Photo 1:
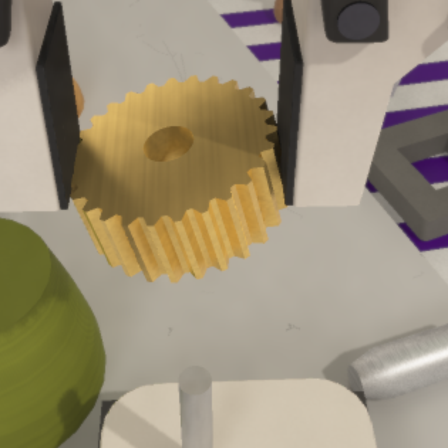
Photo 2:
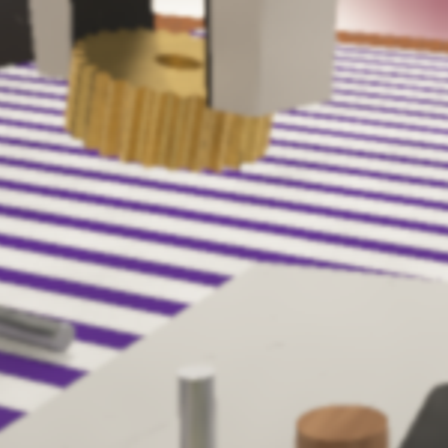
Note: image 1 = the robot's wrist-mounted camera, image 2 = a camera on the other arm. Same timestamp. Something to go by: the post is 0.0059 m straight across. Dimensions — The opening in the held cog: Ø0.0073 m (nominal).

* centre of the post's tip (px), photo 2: [196, 371]
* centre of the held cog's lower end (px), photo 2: [167, 133]
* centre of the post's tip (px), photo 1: [195, 380]
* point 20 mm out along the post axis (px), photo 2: [193, 250]
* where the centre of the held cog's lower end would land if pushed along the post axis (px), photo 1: [194, 358]
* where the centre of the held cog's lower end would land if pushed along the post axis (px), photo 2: [174, 380]
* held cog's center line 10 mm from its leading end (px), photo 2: [177, 71]

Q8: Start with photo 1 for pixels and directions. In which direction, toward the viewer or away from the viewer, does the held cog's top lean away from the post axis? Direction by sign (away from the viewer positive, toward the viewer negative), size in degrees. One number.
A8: -1.2

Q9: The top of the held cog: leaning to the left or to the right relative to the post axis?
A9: left

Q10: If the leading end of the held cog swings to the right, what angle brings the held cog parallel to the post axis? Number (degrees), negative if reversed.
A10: -12.7

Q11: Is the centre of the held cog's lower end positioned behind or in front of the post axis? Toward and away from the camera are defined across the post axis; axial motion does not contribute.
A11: behind
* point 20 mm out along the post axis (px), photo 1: [192, 307]
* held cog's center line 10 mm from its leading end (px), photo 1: [171, 151]
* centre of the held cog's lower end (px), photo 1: [188, 199]
